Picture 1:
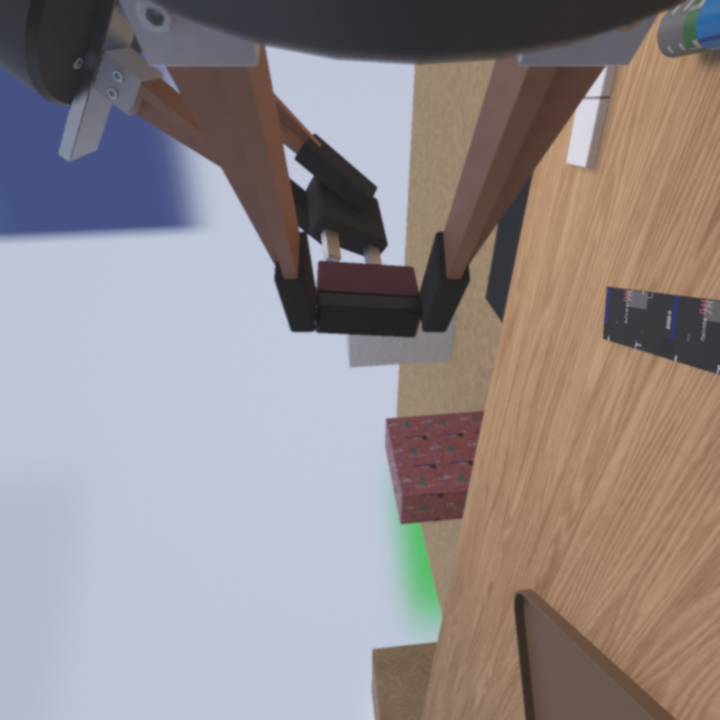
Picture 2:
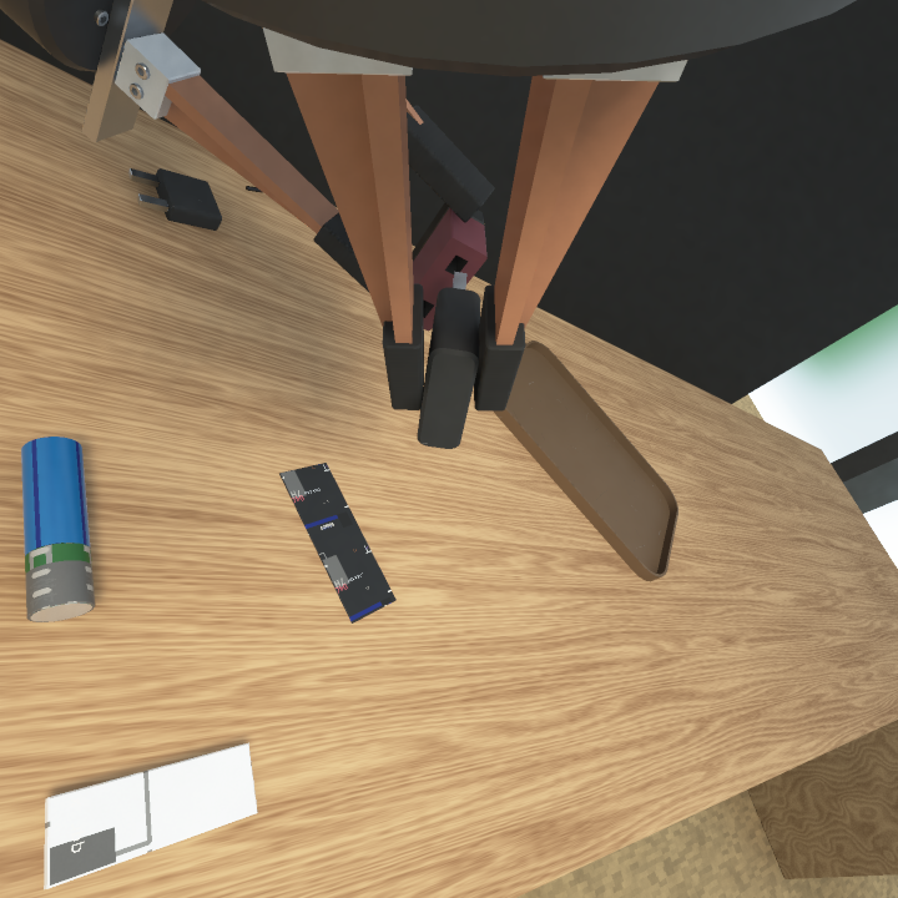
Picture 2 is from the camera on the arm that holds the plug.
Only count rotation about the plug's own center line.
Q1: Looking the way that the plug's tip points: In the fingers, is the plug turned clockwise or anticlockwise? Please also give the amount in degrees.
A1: 6.7° clockwise

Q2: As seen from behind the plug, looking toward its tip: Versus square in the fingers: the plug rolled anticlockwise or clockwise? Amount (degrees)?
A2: 6.7° clockwise

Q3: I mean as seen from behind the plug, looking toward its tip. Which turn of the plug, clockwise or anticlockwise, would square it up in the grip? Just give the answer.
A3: anticlockwise
